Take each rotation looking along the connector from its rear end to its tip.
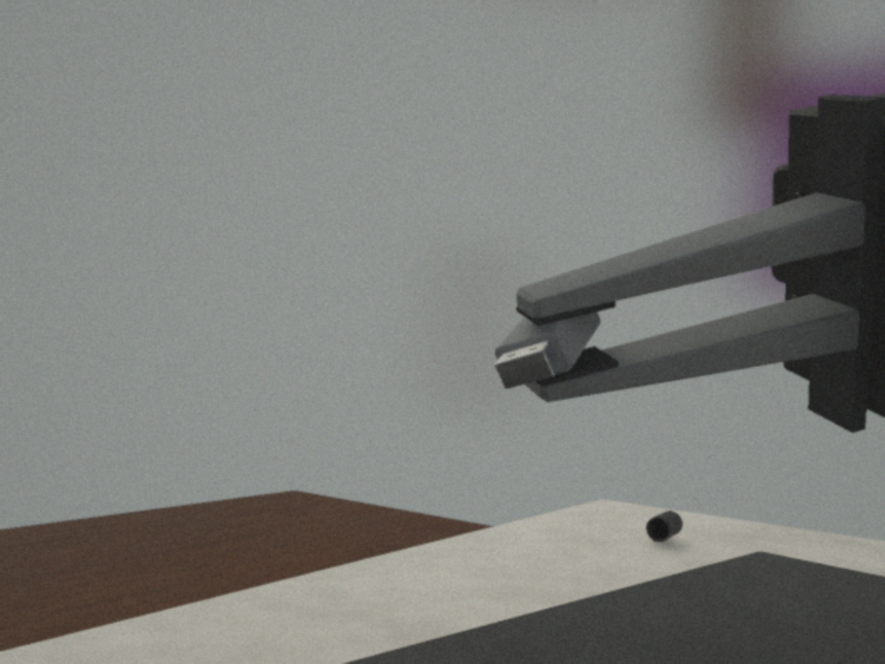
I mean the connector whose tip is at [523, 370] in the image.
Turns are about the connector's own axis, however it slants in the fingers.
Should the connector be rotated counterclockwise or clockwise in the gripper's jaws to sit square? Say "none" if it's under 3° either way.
counterclockwise
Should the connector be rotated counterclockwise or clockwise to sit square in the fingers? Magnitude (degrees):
counterclockwise, 19°
